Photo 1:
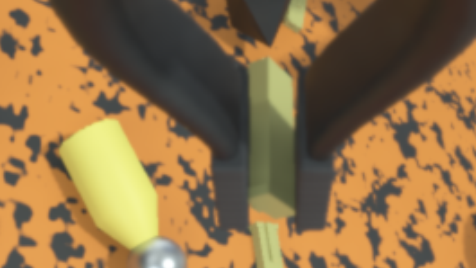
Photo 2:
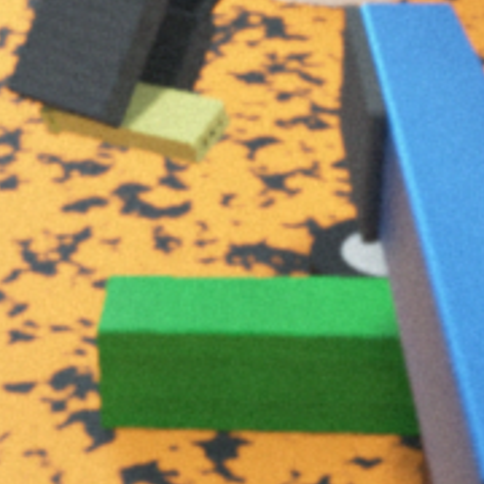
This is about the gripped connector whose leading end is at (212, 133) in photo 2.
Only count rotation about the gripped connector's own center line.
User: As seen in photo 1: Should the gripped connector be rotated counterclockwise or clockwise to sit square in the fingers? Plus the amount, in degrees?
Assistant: Clockwise, 31 degrees

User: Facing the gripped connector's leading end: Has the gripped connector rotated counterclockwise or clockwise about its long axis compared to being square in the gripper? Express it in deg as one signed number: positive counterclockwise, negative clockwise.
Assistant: -31

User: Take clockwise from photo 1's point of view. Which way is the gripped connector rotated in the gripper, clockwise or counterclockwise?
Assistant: Counterclockwise

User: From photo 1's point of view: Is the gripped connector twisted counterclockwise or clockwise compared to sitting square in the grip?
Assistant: Counterclockwise
